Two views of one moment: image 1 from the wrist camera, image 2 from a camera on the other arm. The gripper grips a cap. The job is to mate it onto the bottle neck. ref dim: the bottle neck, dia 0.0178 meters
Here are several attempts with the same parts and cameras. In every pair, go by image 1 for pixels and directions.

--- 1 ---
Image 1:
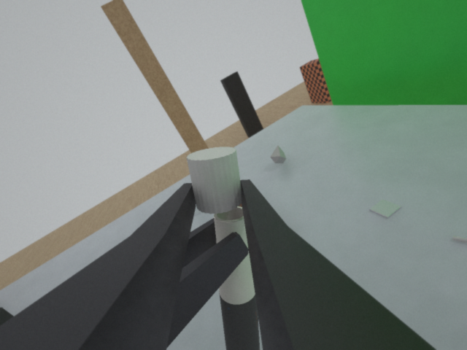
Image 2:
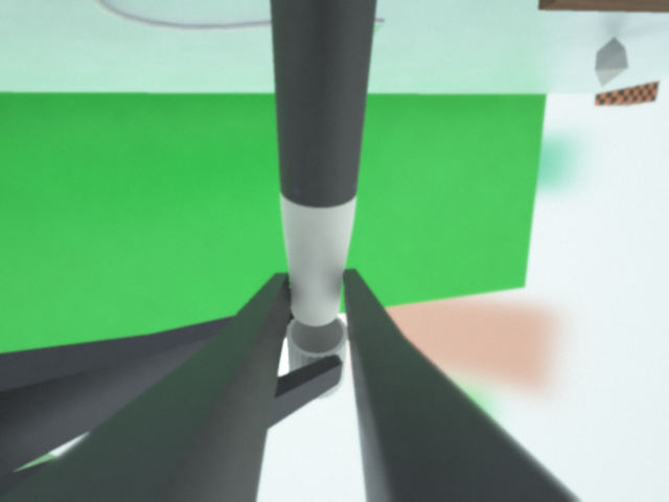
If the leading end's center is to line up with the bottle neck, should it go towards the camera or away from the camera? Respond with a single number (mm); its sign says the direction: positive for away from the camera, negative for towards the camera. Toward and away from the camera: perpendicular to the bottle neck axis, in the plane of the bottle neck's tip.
+1
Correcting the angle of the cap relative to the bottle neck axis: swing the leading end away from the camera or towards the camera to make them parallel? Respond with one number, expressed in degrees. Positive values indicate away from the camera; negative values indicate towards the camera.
-1
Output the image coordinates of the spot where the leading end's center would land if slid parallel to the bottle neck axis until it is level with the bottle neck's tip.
(221, 215)

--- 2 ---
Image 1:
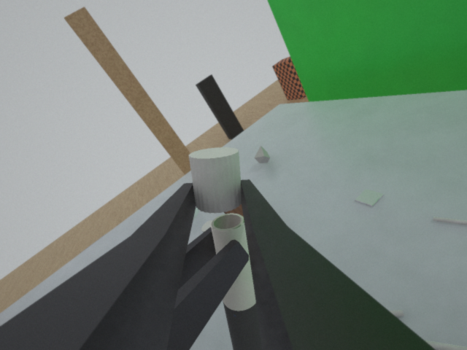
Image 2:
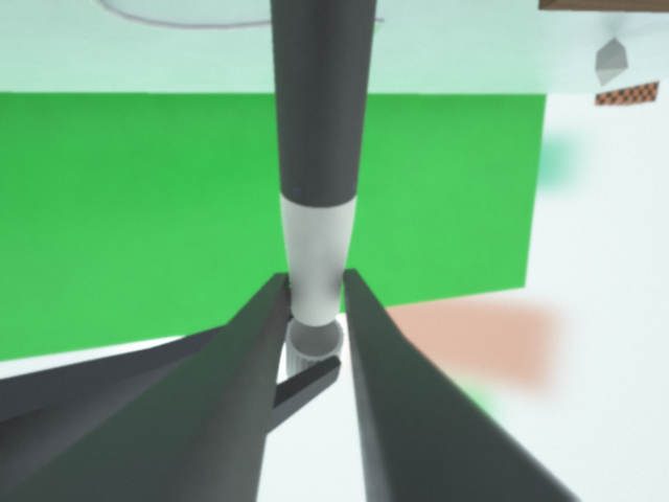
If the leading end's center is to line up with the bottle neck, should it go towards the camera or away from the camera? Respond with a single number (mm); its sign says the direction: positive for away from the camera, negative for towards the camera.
+1
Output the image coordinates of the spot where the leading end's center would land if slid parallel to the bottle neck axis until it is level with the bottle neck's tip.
(223, 223)

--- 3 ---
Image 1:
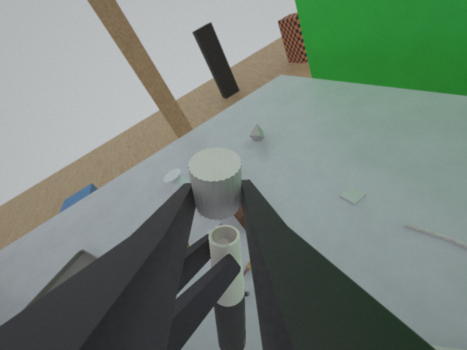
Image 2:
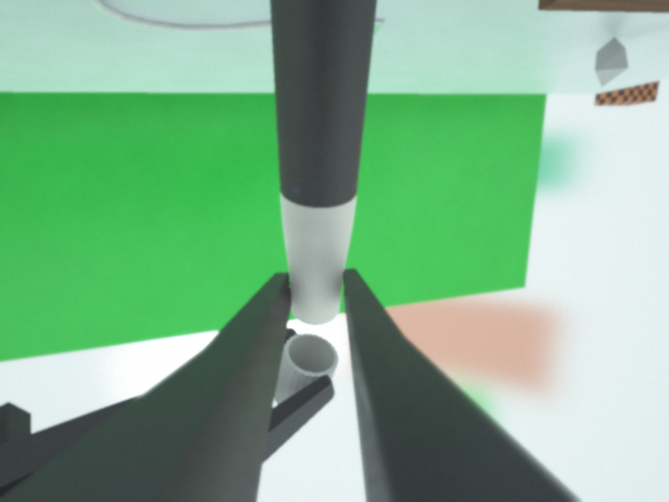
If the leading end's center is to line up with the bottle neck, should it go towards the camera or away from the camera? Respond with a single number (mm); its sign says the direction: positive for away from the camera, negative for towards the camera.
+2
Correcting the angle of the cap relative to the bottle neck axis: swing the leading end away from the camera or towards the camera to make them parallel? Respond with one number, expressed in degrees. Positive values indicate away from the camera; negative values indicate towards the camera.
-15
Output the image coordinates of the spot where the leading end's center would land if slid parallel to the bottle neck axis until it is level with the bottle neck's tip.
(221, 237)
